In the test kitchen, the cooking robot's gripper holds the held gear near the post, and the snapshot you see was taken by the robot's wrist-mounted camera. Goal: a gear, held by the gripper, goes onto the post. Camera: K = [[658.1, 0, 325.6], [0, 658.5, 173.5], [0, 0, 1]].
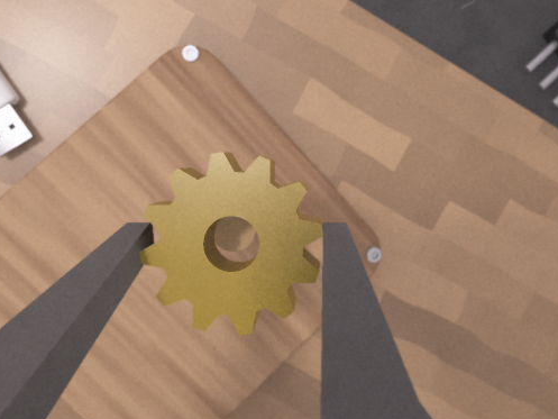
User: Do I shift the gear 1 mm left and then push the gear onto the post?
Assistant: No. Swing the gear's rear end 11° right, pivoting on its leading end. Then make that move, and guide it straight on.
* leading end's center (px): (239, 236)
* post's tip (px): (233, 230)
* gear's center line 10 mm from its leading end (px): (232, 242)
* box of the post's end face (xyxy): [211, 208, 255, 251]
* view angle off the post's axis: 8°
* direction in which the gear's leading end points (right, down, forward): [0.00, -0.02, 1.00]
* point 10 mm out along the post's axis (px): (235, 236)
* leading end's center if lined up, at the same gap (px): (235, 236)
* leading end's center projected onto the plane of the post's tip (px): (236, 230)
